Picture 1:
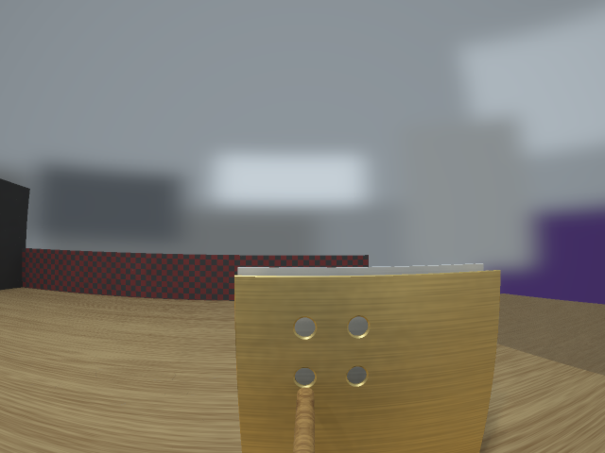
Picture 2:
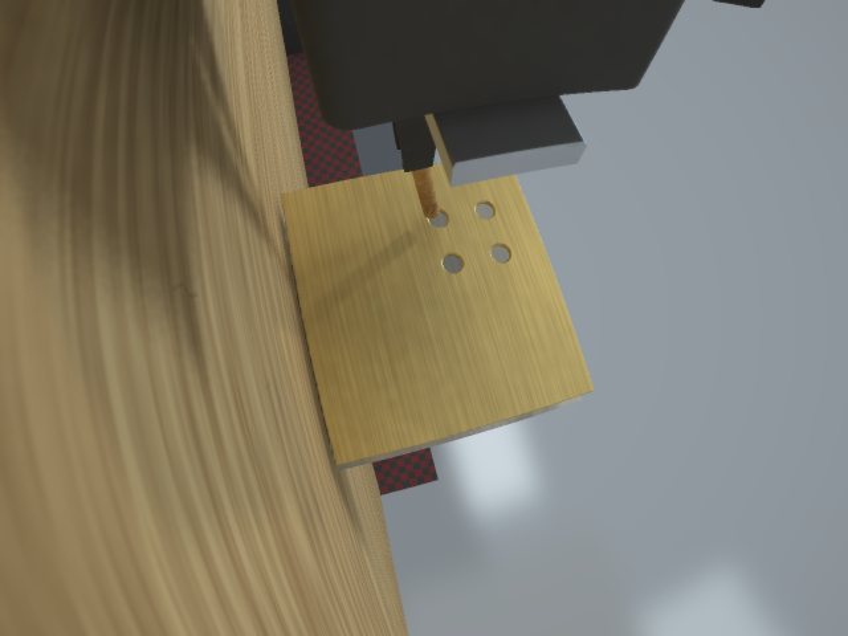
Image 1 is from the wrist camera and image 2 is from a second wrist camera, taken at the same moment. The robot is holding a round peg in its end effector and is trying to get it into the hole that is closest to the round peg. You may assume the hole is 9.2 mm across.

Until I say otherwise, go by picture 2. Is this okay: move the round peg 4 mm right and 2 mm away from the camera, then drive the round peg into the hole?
Not yet. Tilt the round peg's rear end 12 degrees right and 5 degrees away from the camera, pivoting on its tip. Then make that move, and slide it straight in.
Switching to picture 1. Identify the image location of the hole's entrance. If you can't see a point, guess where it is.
(304, 377)
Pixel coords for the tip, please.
(305, 394)
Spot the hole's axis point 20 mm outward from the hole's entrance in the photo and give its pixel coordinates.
(305, 395)
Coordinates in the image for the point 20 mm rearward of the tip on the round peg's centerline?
(304, 424)
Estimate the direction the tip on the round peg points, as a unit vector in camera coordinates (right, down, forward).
[0.02, -0.14, 0.99]
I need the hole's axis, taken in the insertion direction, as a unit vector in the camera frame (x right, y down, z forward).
[0.00, 0.09, 1.00]
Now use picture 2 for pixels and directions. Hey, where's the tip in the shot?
(431, 211)
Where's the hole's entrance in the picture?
(438, 218)
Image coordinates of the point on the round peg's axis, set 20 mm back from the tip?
(426, 189)
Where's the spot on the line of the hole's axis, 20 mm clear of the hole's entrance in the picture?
(444, 196)
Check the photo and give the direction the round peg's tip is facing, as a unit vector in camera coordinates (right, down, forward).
[0.12, 0.25, 0.96]
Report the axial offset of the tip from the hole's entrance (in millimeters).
9
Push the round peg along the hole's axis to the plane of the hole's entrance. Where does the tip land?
(429, 220)
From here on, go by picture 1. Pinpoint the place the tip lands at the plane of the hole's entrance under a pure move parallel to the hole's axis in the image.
(305, 386)
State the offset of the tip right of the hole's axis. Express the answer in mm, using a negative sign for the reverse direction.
0
